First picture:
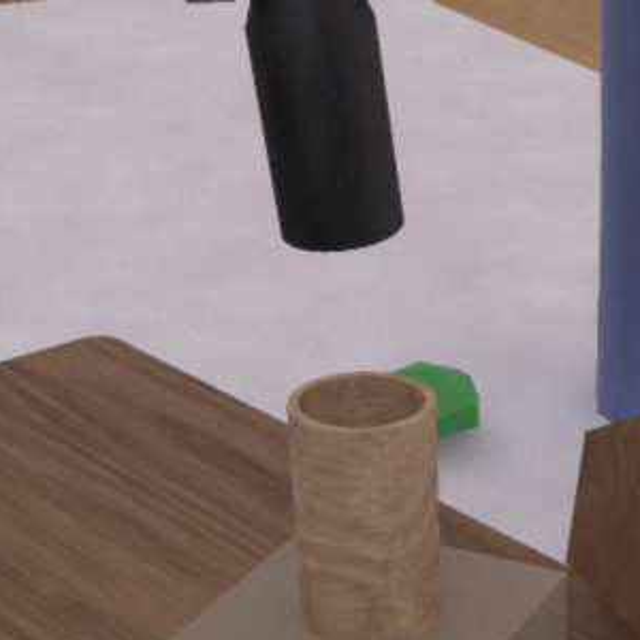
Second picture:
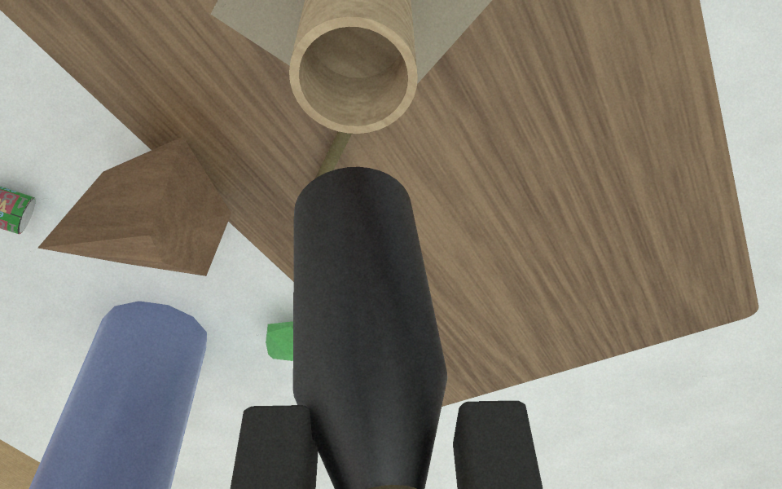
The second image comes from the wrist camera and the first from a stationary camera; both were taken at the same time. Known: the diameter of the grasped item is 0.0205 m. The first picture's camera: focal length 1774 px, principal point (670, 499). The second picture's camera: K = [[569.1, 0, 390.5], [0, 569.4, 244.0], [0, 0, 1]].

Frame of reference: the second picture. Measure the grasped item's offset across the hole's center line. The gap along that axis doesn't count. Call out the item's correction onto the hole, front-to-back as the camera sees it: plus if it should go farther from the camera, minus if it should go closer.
-10.6 mm

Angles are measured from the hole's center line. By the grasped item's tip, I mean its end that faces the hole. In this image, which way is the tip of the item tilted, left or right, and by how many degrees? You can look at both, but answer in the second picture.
Left, 6 degrees

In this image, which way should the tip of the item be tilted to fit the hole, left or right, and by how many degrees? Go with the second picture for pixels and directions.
Right, 6 degrees

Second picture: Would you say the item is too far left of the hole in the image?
No

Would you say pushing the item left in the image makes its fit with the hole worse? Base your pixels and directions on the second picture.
No
